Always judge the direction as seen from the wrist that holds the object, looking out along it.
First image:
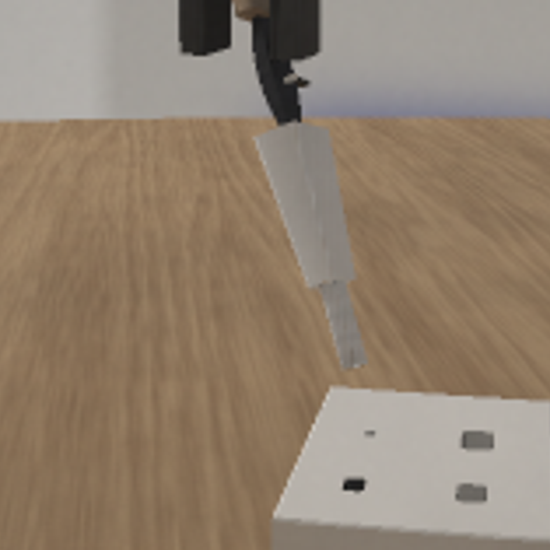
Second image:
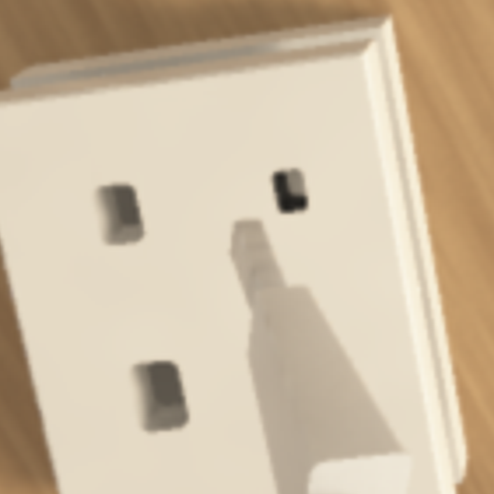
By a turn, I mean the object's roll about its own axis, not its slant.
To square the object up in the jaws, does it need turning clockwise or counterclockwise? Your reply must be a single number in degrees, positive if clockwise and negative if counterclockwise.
-10
